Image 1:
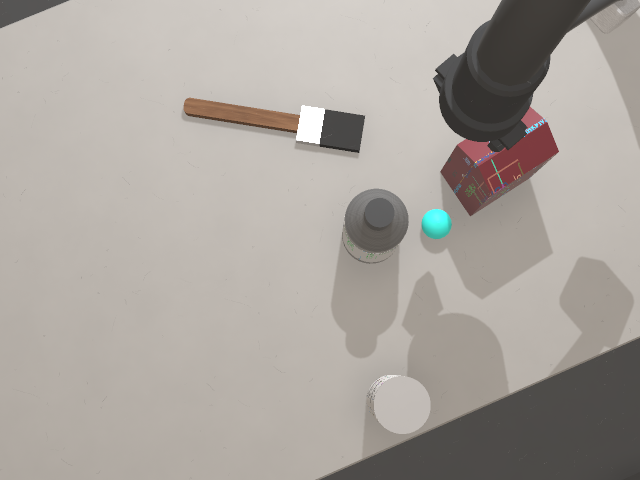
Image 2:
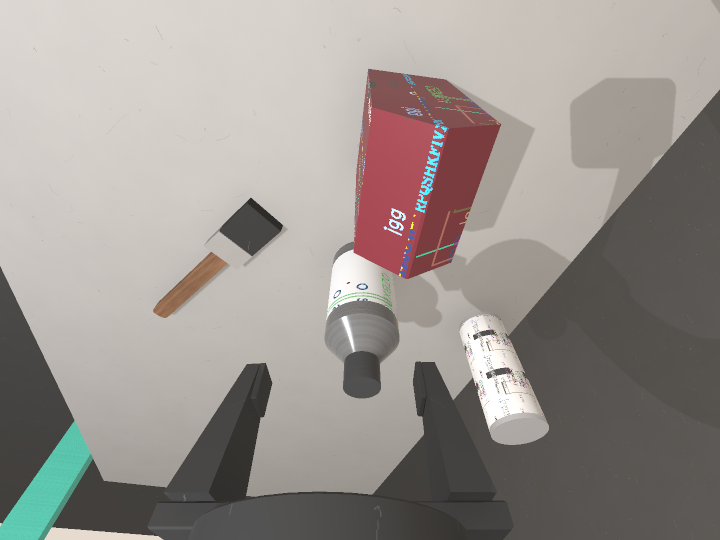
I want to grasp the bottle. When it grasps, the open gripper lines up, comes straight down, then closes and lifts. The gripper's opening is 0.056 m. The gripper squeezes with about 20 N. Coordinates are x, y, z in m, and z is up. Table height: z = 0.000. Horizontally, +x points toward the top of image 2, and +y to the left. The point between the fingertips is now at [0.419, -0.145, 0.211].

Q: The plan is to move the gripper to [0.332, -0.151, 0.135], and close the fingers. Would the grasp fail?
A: Yes

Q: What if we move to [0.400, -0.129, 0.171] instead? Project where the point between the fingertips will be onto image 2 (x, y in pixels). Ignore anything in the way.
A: [315, 327]

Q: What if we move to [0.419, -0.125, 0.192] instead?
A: [298, 334]

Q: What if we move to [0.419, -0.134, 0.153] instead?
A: [326, 277]

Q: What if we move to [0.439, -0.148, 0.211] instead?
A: [347, 337]

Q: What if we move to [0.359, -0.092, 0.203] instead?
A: [242, 428]

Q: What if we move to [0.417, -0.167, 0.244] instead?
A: [408, 468]

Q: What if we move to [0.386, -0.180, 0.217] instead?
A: [425, 431]
